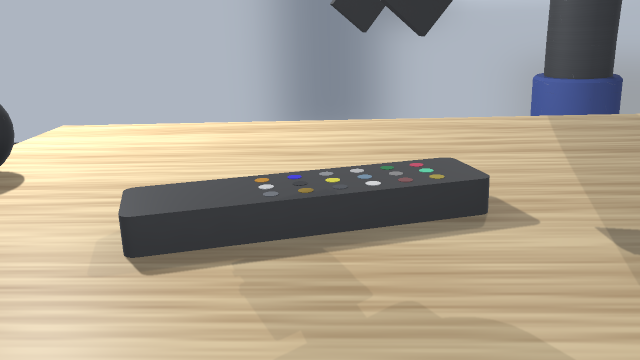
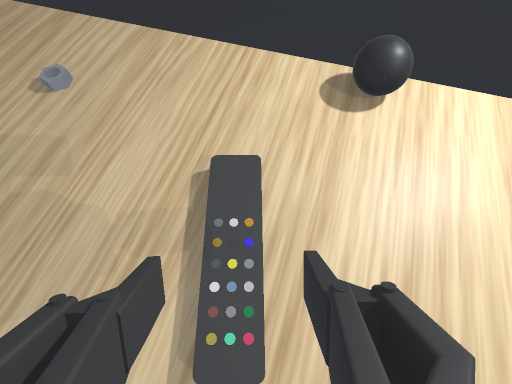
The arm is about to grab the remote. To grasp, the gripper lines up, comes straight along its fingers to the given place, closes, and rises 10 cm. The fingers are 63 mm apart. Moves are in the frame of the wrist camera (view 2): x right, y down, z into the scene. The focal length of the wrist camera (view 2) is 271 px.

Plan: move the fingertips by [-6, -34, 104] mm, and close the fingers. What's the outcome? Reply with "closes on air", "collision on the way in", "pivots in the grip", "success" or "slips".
success
